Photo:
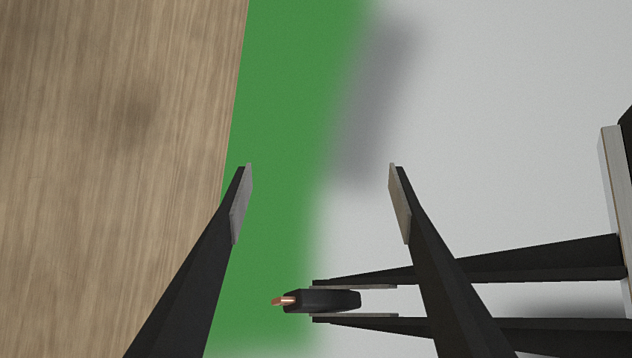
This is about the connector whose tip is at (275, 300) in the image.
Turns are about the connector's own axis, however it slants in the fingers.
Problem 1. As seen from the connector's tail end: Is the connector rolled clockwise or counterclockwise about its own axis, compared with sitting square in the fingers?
Clockwise
